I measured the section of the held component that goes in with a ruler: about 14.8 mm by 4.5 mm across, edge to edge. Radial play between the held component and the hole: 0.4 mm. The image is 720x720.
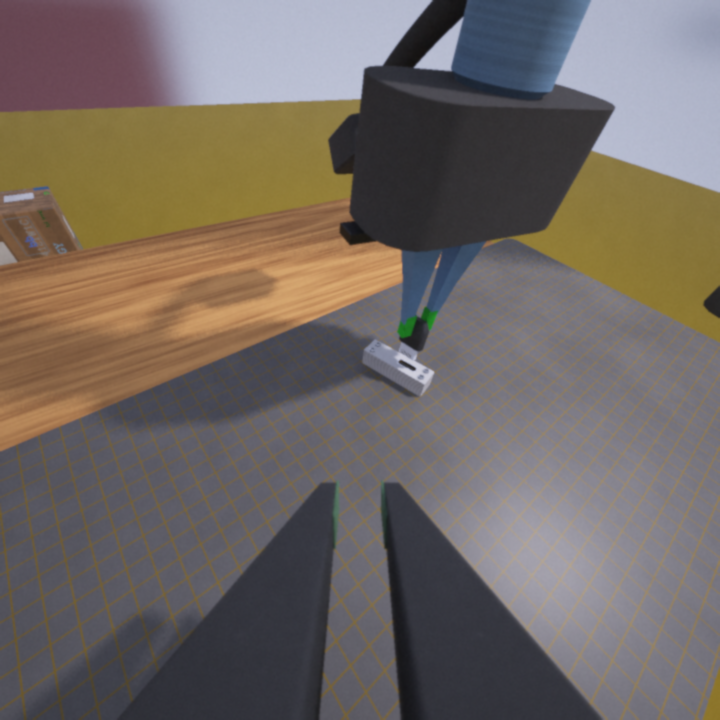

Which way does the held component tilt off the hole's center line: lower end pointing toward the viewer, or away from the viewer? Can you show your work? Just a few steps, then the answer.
If it were straight, the held component would be seen about 46° from end-on
It's seen about 59° from end-on
Its upper end leans 59 - 46 = 13° away from the viewer, so its lower end points toward the viewer
Final answer: toward
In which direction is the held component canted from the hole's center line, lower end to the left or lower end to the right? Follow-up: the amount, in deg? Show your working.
Lower end at (406, 355)
30 mm back along its center line: (418, 321)
If it were straight, that would be at (414, 325)
The difference has a component of 2.1 px to the right
At about 1.41 px/mm, that's 2.1 / 1.41 = 1.5 mm
Its upper end leans asin(1.5 / 30) = 3° that way, so its lower end points to the left
Final answer: left, 3 degrees
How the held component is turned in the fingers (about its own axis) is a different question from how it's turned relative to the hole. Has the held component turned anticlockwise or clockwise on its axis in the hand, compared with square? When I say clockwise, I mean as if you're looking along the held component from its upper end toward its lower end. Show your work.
Across its lower end, its midline runs from (399, 350) to (414, 360)
Square in the fingers, that would run from (401, 349) to (412, 360)
So it's rolled about 18° anticlockwise
Final answer: anticlockwise
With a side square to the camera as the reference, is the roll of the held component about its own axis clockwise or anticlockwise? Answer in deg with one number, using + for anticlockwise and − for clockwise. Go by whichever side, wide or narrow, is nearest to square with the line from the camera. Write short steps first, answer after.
Across its lower end, its midline runs from (399, 350) to (414, 360)
Square to the camera, that would run from (397, 352) to (416, 358)
So it's rolled about 28° clockwise
Final answer: -28
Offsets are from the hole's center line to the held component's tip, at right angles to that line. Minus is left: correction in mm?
2.3 mm
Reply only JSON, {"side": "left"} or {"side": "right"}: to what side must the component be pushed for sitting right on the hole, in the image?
{"side": "right"}
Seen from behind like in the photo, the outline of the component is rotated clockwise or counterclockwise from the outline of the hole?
clockwise
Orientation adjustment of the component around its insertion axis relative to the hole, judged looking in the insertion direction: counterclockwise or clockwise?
counterclockwise
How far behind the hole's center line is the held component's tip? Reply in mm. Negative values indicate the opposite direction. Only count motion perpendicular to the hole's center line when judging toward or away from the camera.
1.7
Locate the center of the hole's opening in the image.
(407, 365)
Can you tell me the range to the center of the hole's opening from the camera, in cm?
26.8 cm
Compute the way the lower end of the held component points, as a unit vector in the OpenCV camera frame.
[-0.19, 0.80, 0.56]
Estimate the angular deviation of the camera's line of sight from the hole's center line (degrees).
44 degrees
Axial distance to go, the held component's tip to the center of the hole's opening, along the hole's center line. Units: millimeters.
8.9 mm
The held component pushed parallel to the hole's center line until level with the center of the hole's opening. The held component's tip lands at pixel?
(404, 363)
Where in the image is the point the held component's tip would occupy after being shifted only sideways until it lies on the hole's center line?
(409, 357)
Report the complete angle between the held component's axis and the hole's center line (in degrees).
13 degrees
